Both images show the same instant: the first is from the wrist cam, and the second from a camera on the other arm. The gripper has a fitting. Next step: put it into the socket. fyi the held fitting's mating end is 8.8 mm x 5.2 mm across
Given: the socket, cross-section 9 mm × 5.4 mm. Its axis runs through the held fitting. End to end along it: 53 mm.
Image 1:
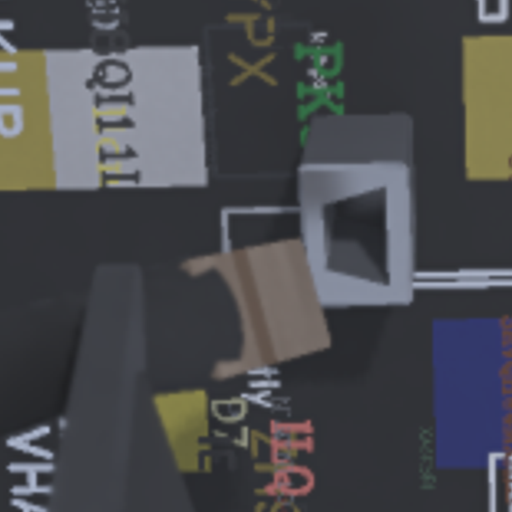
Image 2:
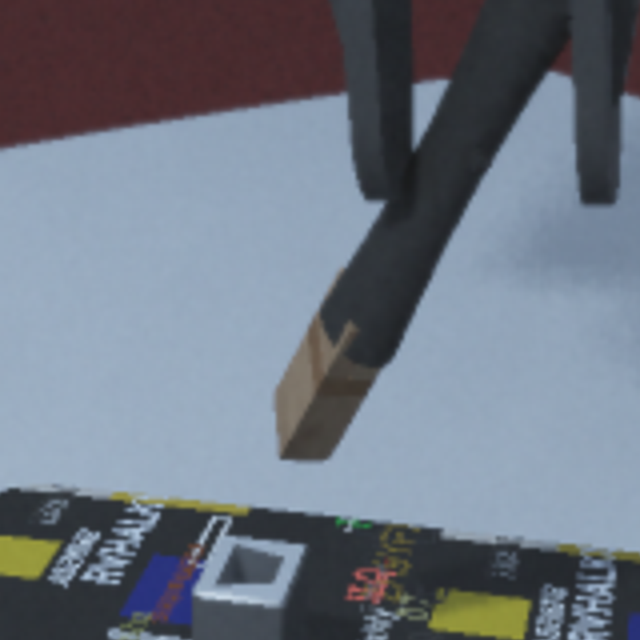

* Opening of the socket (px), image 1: [355, 237]
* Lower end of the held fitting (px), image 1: [293, 298]
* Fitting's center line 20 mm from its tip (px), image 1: [154, 332]
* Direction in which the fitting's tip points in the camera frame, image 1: [0.51, -0.06, 0.86]
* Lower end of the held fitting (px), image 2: [298, 438]
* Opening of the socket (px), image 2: [251, 567]
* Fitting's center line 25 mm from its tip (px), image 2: [408, 239]
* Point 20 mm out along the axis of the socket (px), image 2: [255, 376]
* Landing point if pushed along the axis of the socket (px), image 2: [294, 572]
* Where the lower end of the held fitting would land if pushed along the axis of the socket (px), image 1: [306, 238]
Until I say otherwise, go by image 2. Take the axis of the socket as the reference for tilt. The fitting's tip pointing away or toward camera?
away
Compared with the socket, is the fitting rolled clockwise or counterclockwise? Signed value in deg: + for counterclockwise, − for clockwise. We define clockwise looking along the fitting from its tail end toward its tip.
19
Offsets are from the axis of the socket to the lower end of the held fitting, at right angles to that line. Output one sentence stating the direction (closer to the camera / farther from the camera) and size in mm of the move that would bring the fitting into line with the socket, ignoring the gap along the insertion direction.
Move it 0.7 mm farther from the camera.
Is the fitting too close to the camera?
Yes.
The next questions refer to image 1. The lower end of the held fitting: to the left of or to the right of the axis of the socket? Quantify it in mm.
4.1 mm left
